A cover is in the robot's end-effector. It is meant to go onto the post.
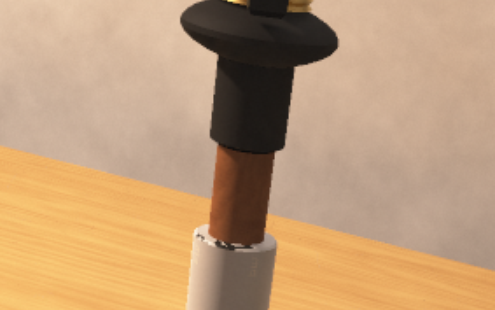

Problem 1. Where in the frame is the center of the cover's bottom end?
(247, 141)
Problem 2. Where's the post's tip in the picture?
(246, 146)
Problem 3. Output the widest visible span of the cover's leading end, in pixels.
76 px
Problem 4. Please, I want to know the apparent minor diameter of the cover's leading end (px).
17 px
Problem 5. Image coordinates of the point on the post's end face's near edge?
(245, 152)
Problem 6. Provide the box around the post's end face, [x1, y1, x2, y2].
[217, 138, 275, 154]
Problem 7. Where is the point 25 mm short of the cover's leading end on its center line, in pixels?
(259, 37)
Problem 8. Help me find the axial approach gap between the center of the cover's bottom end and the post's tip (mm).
1.0 mm
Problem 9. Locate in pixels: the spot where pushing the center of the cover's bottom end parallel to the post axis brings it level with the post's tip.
(246, 146)
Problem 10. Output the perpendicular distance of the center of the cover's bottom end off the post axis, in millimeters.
0.1 mm
